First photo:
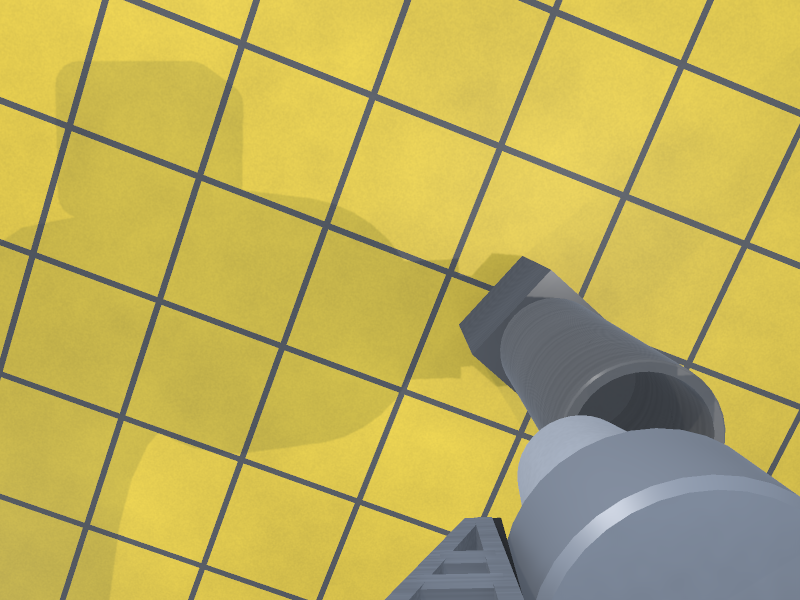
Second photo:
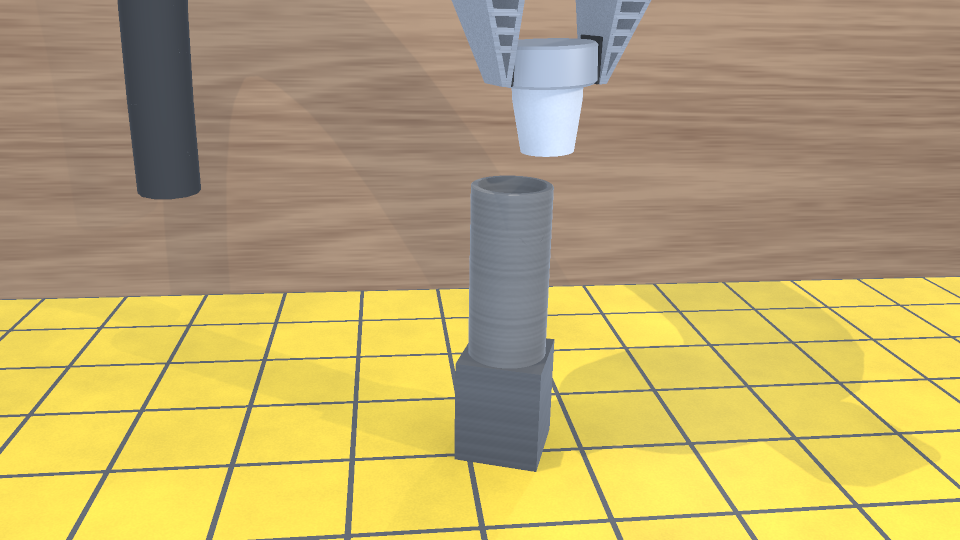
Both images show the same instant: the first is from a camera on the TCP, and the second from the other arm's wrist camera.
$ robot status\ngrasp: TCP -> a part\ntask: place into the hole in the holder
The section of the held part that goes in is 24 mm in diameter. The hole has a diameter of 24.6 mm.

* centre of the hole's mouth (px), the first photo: (642, 440)
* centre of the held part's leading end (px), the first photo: (576, 472)
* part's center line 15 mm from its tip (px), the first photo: (614, 523)
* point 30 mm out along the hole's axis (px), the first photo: (736, 535)
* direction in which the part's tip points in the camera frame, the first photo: [-0.05, -0.17, 0.98]
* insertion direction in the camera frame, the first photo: [0.00, -0.17, 0.99]
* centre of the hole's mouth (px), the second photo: (512, 184)
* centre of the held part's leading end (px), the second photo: (547, 150)
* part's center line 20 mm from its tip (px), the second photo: (547, 93)
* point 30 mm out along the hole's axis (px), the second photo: (515, 96)
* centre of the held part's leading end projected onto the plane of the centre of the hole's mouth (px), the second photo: (545, 180)
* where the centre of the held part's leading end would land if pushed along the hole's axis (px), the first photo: (559, 445)
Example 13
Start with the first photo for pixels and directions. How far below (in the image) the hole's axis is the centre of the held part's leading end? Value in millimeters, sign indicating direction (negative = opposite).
+1
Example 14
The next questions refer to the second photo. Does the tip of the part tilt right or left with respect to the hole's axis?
right
